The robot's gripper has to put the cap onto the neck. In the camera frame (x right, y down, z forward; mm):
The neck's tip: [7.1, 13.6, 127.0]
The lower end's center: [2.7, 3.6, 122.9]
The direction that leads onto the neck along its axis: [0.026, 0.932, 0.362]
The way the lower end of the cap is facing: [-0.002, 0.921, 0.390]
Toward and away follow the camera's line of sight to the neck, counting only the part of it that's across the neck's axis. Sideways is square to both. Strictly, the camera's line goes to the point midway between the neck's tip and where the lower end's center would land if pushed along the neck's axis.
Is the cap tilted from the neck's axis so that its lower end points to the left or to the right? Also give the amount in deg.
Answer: Left, 2°

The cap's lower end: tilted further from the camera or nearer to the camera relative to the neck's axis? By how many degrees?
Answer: Further, 2°

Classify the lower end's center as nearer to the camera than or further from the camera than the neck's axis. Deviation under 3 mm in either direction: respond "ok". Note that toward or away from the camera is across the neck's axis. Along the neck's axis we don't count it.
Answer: ok

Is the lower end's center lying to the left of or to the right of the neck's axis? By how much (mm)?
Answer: Left, 4 mm
